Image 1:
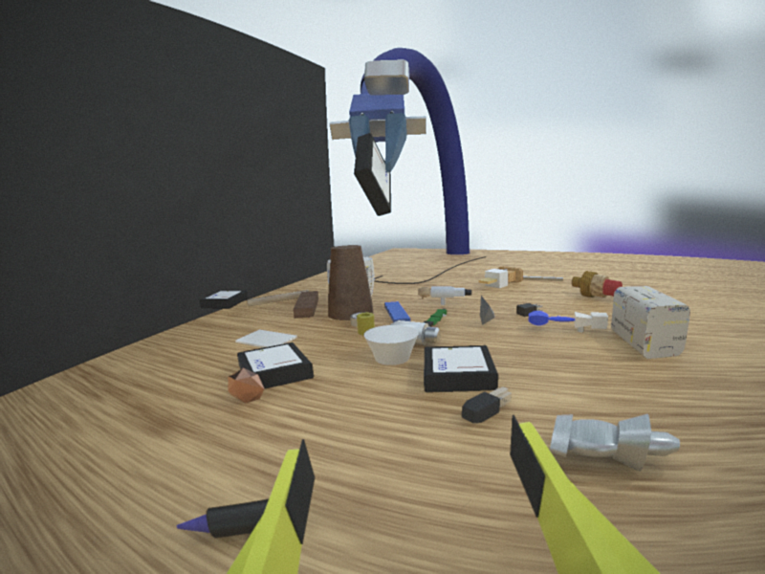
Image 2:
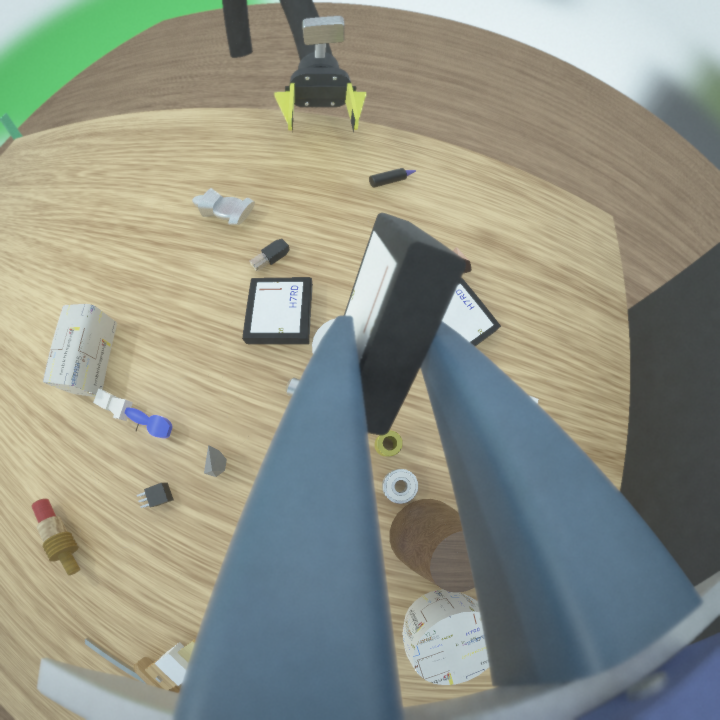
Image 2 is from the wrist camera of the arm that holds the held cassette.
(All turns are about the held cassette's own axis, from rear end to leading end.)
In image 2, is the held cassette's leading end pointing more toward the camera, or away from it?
Away
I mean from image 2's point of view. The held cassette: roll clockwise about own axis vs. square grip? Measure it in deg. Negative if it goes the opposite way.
17
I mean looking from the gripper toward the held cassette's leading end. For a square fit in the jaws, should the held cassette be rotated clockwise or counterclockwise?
Counterclockwise
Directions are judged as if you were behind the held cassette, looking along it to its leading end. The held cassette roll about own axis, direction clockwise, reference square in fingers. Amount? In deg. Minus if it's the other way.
17
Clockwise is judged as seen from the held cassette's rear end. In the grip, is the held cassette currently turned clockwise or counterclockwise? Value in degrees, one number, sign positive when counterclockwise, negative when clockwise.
-17
